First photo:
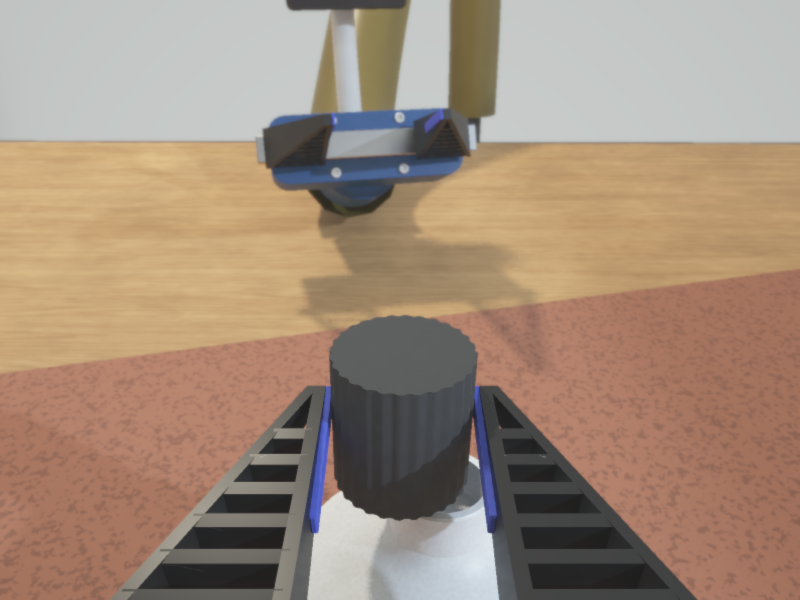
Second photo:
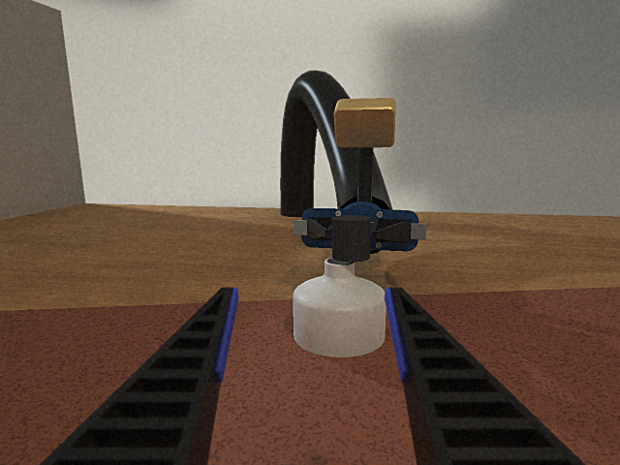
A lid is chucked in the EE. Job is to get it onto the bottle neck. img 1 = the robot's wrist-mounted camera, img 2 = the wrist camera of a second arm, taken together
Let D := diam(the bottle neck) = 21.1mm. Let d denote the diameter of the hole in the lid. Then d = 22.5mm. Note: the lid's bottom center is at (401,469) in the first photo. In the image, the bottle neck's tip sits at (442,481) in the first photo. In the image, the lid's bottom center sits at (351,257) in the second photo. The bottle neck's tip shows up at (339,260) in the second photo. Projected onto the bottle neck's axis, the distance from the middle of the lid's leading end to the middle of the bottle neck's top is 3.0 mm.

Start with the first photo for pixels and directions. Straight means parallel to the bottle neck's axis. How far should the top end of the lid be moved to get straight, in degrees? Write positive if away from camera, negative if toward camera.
+2°

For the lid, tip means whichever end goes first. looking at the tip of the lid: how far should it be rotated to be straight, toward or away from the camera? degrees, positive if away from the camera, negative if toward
-2°

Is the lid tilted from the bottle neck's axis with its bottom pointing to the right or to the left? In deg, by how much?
1 degree left

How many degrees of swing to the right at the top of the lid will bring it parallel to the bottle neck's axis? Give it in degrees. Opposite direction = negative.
-1

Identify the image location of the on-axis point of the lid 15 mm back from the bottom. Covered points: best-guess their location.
(402,408)

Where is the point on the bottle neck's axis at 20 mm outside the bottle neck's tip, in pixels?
(445,397)

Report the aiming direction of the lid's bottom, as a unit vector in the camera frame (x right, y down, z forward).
[-0.01, 0.88, 0.47]

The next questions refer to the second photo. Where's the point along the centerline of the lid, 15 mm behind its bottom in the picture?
(351,236)

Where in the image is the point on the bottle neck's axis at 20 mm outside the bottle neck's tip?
(339,232)

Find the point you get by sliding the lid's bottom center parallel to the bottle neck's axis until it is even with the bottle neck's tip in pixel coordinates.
(351,261)

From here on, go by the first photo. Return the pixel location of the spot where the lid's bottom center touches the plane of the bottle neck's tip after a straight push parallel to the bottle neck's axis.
(401,481)

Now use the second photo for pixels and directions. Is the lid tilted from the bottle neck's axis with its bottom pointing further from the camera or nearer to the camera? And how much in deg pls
2 degrees nearer

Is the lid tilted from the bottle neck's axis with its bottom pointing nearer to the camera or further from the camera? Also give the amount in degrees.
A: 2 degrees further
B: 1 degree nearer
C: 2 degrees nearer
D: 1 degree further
C

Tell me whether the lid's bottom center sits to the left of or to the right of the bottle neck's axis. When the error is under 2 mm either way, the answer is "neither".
Right

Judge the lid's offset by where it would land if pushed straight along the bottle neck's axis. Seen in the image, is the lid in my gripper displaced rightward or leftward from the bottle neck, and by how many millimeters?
Rightward, 8 mm
